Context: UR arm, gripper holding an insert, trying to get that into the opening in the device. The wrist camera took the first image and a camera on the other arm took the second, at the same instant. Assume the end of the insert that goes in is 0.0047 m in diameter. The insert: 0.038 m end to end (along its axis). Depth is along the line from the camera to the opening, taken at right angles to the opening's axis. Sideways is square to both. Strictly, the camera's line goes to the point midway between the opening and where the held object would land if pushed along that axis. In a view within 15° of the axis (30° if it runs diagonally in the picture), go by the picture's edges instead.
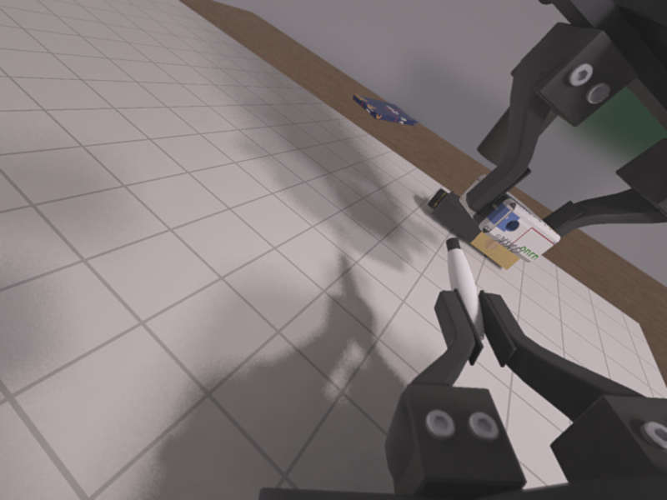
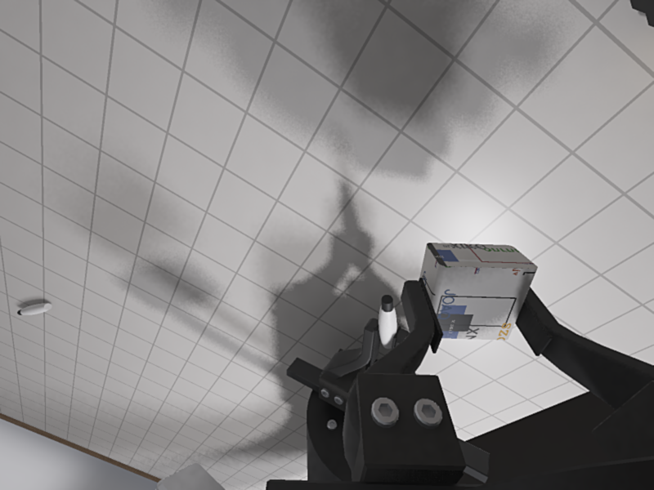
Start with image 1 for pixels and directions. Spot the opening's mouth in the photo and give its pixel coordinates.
(512, 226)

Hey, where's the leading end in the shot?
(452, 241)

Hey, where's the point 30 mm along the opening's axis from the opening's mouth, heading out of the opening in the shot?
(560, 278)

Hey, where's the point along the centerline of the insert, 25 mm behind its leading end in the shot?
(466, 300)

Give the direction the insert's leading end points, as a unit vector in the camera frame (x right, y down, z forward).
[0.03, -0.82, 0.57]

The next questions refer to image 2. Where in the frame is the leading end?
(387, 299)

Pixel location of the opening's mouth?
(436, 328)

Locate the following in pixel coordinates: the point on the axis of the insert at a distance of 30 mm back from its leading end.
(387, 335)

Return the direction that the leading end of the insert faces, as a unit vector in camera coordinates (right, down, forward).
[-0.15, -0.70, -0.70]

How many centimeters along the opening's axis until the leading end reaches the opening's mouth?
0.09 cm

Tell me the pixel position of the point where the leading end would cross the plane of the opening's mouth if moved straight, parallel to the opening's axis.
(387, 297)

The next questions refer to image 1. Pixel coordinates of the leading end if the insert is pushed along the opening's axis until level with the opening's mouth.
(451, 239)

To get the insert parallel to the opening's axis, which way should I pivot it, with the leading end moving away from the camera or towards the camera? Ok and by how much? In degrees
away, 15 degrees

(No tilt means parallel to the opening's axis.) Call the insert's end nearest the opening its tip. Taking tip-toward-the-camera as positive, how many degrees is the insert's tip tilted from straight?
15 degrees

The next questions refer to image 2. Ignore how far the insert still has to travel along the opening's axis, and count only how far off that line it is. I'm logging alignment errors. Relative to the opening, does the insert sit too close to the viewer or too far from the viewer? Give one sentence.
It sits too far from the viewer.

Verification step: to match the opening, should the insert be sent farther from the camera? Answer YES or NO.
NO

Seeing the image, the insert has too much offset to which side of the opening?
The left

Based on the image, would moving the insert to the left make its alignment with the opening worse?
Yes
